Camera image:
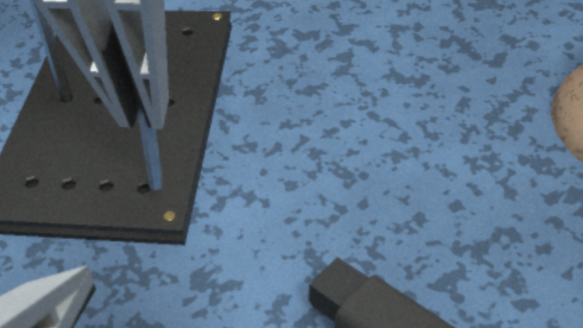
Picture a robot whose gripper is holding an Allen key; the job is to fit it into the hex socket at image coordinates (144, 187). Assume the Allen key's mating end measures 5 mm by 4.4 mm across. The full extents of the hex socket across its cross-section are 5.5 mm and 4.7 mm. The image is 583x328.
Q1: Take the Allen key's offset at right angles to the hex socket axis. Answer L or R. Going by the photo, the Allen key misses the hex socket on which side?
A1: R

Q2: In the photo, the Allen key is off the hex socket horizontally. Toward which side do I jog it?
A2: The left side

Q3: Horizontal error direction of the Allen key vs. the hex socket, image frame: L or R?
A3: R

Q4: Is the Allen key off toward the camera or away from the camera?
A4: toward the camera

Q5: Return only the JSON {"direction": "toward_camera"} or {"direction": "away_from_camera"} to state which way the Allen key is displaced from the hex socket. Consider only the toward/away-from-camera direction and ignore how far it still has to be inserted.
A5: {"direction": "toward_camera"}

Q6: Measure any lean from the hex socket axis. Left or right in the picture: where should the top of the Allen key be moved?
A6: Left

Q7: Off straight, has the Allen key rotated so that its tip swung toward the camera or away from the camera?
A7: Toward the camera
